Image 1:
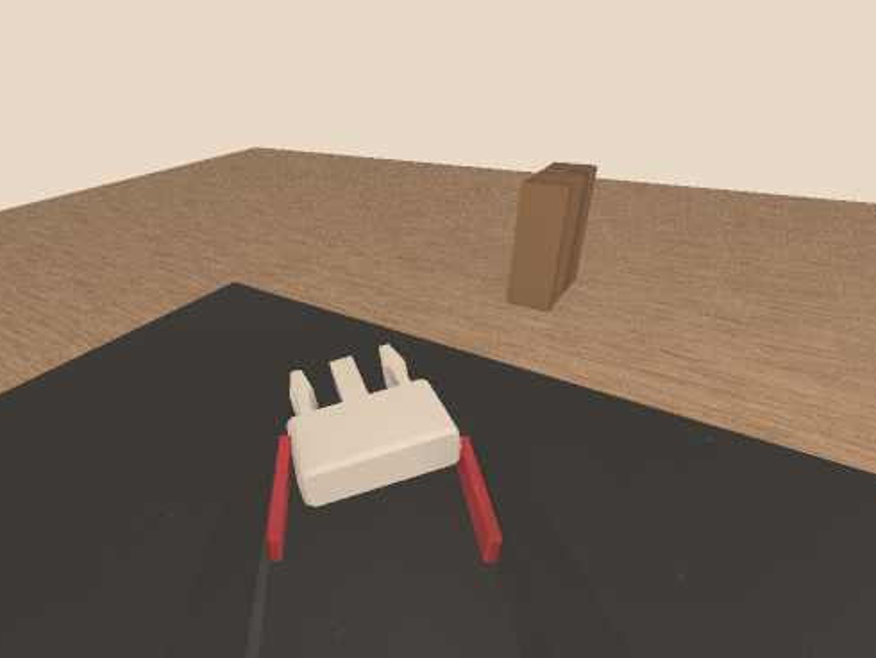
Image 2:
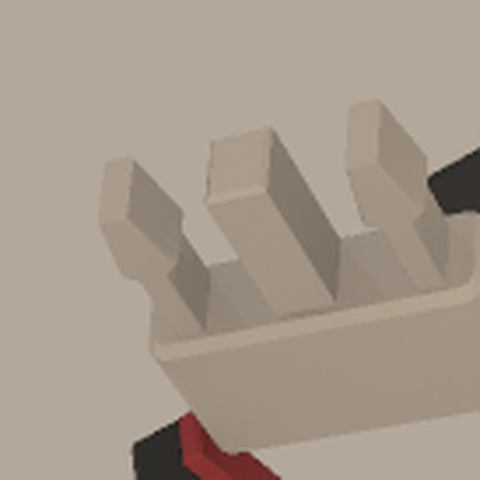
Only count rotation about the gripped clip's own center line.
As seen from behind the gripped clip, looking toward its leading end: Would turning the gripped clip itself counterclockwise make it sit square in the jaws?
no
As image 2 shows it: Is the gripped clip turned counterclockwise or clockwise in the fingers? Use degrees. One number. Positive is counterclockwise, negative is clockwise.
-12
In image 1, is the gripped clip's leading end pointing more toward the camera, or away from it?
away
